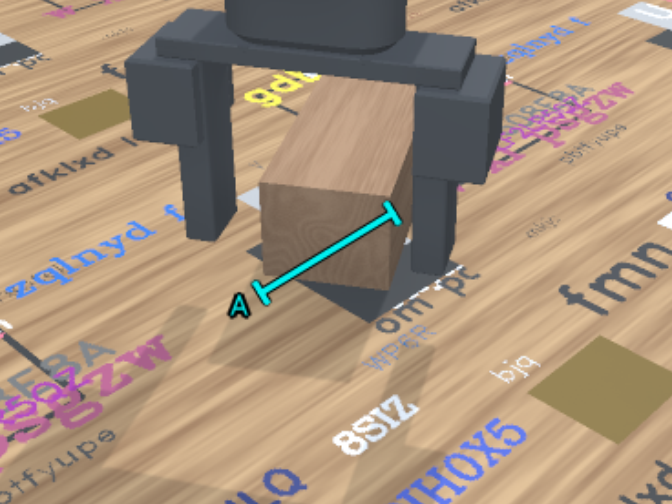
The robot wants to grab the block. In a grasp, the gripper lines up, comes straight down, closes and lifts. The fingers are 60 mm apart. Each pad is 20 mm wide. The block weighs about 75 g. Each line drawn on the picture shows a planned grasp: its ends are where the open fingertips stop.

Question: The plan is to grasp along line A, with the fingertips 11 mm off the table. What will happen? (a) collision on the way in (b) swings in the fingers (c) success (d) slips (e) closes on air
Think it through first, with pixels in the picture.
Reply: Open fingertips: (261, 292) and (392, 213)
Way in: a finger hits the block at (411, 142).
Answer: a
